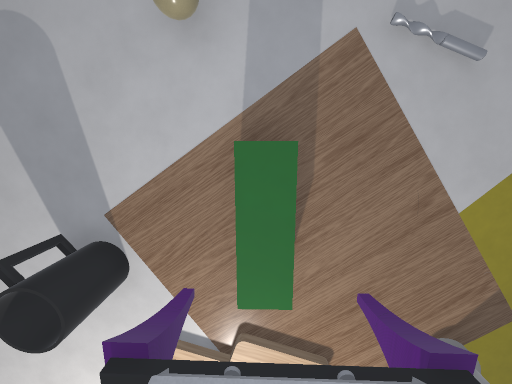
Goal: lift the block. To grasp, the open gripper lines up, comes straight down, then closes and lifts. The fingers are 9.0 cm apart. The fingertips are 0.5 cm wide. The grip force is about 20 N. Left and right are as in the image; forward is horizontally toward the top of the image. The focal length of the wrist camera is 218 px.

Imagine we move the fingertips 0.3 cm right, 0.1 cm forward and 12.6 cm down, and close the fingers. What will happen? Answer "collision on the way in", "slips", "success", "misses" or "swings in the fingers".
success
